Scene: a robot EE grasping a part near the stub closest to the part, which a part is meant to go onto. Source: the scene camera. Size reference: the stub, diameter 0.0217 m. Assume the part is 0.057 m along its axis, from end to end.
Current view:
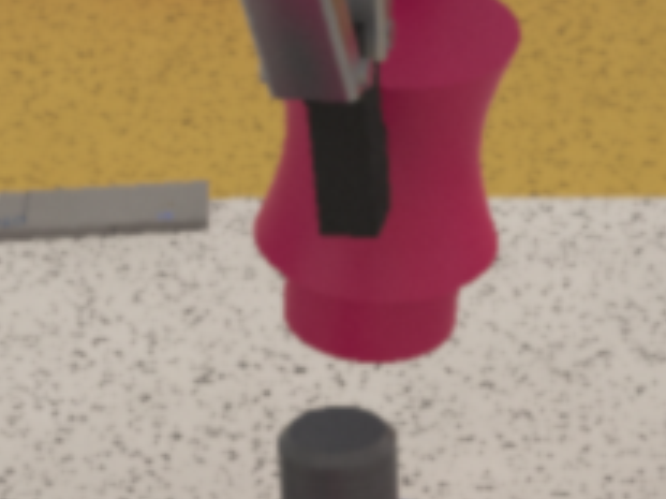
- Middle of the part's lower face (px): (369, 315)
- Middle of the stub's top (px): (336, 428)
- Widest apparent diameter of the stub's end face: 98 px
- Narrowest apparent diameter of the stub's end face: 48 px
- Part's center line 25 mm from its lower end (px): (378, 194)
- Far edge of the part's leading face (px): (367, 268)
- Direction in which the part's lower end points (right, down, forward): [-0.03, 0.82, 0.58]
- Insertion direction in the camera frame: [0.06, 0.88, 0.47]
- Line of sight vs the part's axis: 56.7°
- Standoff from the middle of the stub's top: 20.6 mm
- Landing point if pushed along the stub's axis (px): (373, 417)
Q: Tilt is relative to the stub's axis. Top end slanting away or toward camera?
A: toward
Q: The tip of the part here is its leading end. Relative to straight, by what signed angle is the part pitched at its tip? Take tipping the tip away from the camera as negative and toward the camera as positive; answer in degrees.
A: -6.7°
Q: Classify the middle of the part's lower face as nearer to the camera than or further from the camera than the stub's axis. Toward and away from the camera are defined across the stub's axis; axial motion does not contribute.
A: Further
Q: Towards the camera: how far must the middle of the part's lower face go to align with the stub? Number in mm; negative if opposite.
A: +3.6
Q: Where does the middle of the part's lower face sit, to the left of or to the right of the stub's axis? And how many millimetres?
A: 6.6 mm right
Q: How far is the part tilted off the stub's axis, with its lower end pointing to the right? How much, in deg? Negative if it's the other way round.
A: -5.4
